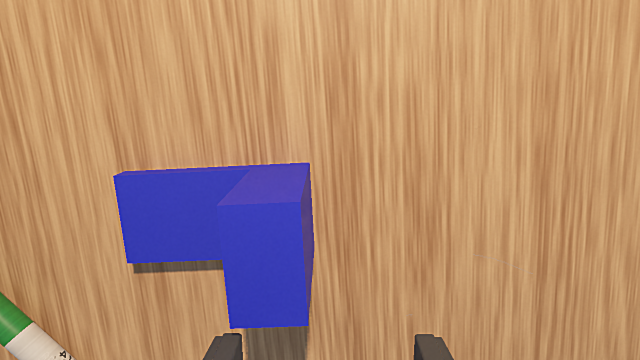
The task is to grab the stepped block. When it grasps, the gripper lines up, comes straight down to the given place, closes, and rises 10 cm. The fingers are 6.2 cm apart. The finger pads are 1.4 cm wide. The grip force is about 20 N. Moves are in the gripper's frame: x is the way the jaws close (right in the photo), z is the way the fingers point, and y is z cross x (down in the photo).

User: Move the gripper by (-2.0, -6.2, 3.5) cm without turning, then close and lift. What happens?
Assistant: It's held firmly, and lifts cleanly.

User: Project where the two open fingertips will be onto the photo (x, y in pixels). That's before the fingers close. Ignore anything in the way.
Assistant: (206, 168) and (355, 168)

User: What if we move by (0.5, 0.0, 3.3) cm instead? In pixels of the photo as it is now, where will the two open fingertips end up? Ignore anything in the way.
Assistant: (268, 307) and (409, 307)

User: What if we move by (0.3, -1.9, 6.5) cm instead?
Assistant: (271, 239) and (394, 239)

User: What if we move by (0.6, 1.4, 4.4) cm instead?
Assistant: (275, 321) and (406, 322)

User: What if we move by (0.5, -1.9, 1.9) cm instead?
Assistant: (261, 281) and (417, 281)
